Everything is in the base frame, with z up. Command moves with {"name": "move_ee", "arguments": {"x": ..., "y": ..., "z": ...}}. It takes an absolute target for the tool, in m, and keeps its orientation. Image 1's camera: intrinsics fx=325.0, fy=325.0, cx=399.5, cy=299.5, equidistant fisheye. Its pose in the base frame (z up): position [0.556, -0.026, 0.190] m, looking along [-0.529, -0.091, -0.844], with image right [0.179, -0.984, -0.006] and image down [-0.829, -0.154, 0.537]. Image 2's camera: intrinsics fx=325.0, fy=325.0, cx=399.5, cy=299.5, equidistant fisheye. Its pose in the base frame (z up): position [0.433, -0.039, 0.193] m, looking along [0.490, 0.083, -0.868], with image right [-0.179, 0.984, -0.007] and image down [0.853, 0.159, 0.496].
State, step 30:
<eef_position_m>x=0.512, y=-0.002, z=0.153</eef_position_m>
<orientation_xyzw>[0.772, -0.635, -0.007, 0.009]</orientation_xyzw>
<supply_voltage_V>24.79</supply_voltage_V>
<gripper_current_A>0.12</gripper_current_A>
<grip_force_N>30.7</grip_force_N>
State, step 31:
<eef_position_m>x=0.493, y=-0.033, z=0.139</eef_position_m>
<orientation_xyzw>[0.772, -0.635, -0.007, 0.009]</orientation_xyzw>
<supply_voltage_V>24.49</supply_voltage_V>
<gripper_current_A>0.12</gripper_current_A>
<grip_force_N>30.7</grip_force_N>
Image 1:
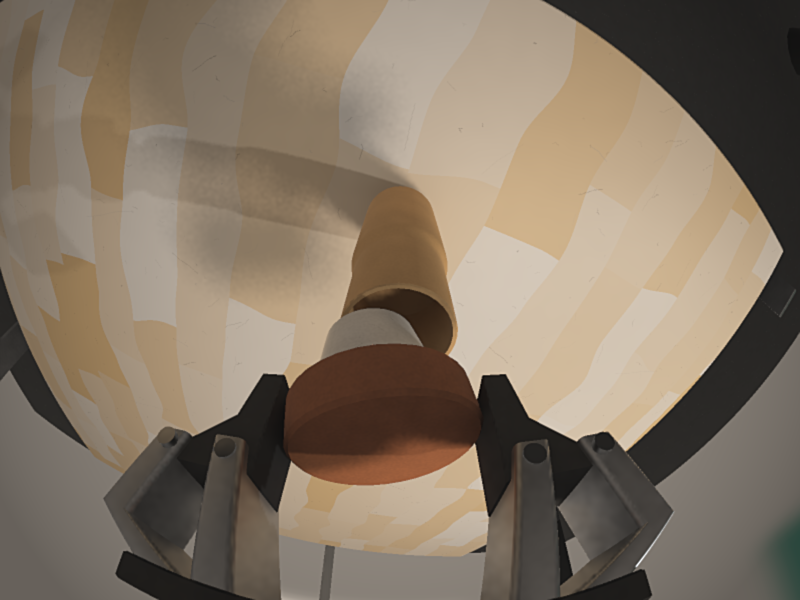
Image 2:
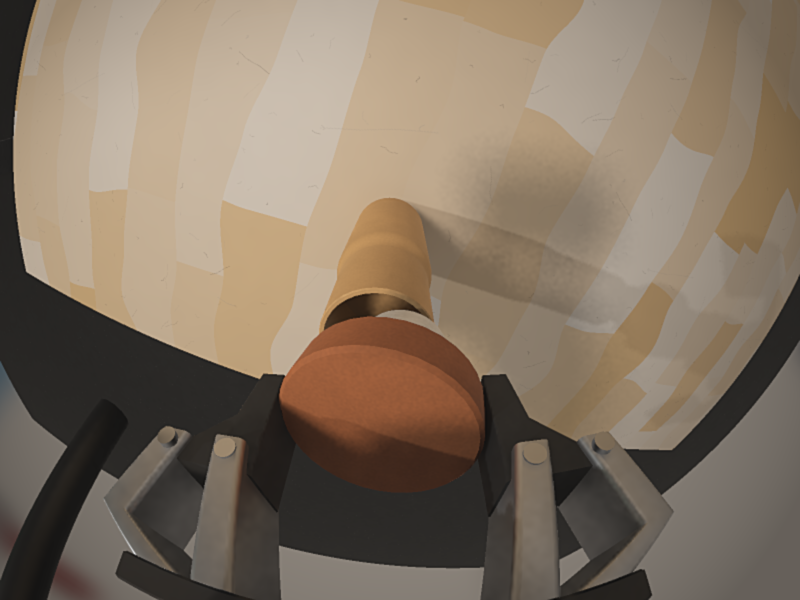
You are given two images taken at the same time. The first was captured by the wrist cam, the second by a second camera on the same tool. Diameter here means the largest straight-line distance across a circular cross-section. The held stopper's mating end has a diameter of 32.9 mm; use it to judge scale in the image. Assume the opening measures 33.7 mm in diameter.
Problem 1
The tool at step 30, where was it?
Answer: x=0.512, y=-0.002, z=0.153
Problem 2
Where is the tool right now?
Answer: x=0.493, y=-0.033, z=0.139
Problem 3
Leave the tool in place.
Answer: {"name": "move_ee", "arguments": {"x": 0.493, "y": -0.033, "z": 0.139}}
